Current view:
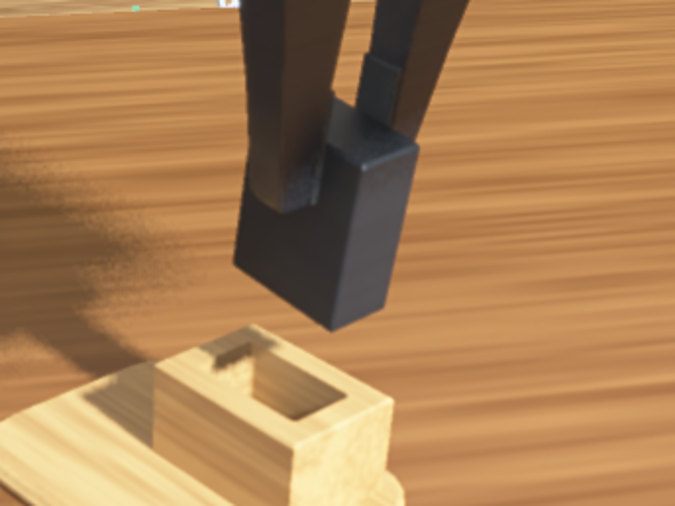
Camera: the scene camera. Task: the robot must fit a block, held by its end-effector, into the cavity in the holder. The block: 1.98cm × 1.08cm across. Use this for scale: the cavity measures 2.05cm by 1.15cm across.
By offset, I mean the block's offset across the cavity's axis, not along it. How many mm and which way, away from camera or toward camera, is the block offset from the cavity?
1.4 mm toward the camera.

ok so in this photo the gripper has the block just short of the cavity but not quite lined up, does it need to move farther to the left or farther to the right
farther to the left

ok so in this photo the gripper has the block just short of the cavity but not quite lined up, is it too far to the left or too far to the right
too far to the right

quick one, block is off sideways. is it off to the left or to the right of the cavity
to the right

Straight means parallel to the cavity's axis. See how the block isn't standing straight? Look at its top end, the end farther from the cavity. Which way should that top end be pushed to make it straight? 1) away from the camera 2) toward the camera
1

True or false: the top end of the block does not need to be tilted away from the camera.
False

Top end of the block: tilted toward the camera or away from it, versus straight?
Toward

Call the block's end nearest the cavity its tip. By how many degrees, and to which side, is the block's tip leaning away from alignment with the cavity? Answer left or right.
5 degrees, left

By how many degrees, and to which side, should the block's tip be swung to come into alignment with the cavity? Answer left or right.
5 degrees, right

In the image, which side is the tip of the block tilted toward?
Left
